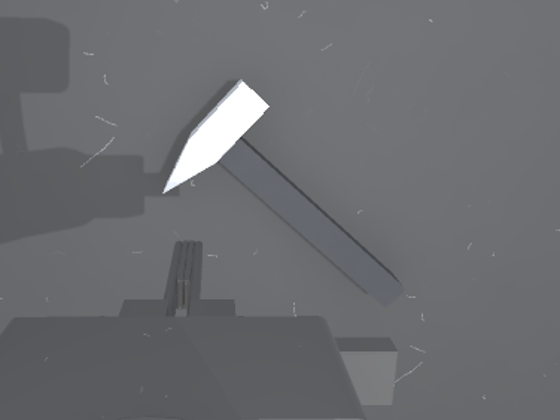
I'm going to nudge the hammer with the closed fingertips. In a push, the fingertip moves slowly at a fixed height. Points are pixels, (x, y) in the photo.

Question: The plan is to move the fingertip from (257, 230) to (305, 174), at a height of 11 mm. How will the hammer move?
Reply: It slides, and turns counterclockwise by about 30° (seen from above).
